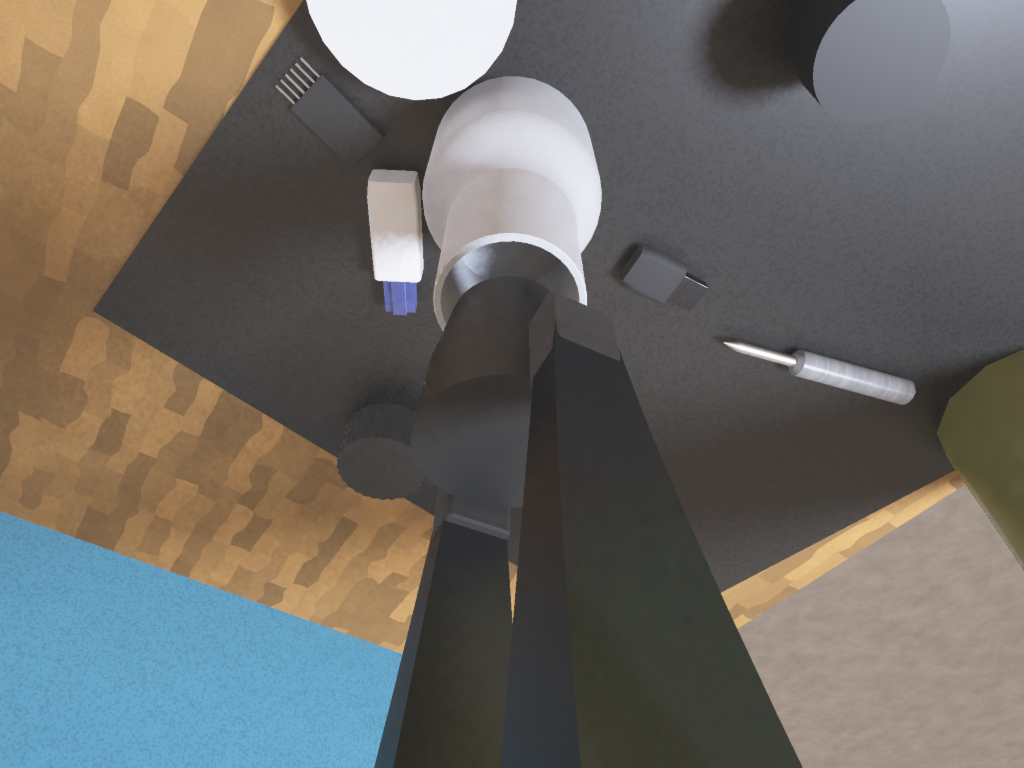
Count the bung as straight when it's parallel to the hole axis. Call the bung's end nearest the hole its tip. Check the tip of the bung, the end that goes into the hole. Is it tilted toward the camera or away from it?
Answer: Toward the camera
